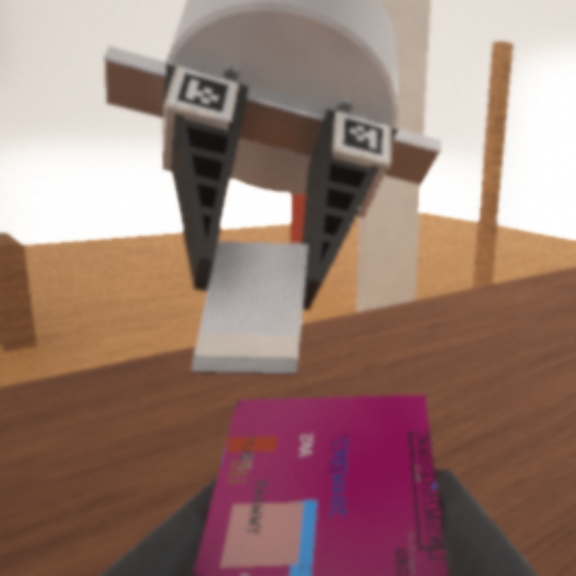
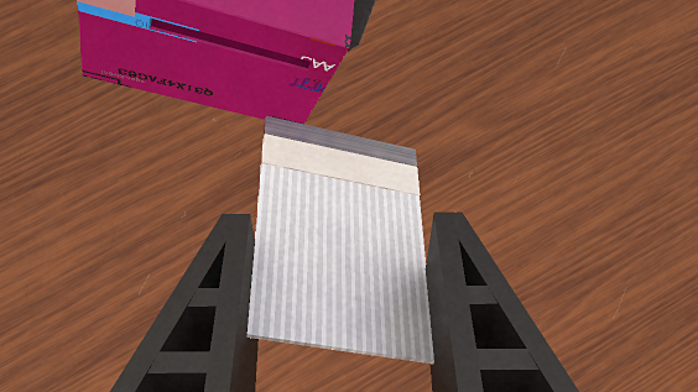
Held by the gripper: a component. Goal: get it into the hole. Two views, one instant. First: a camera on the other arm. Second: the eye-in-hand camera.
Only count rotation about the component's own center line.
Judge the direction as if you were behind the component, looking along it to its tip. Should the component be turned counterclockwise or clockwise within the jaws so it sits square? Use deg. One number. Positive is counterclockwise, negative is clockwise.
+16
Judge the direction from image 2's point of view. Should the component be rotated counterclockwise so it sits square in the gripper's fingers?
Yes
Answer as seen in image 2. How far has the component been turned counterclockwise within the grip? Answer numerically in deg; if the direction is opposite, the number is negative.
-16
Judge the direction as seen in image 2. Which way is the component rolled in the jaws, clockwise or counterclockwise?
Clockwise
